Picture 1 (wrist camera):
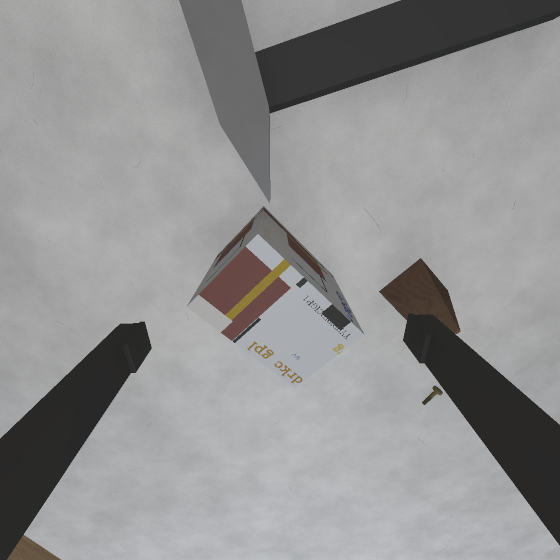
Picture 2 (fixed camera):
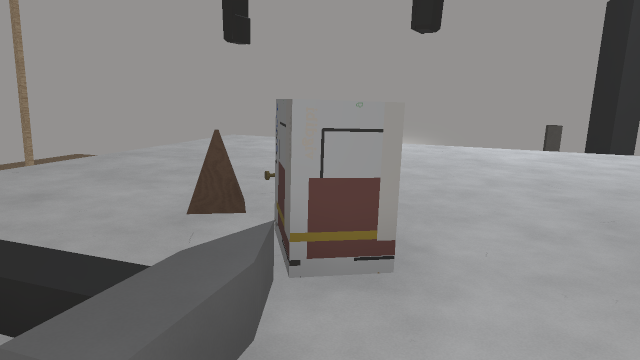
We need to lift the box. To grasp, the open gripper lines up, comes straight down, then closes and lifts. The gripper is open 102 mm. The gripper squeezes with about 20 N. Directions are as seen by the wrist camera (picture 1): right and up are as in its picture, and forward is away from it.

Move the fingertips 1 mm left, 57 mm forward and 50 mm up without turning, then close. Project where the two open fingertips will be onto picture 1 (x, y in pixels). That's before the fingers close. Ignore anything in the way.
(193, 233) and (358, 229)

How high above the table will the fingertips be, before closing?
43 mm

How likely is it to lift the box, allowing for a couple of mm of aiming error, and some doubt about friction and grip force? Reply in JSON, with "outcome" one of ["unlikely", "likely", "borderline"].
{"outcome": "unlikely"}
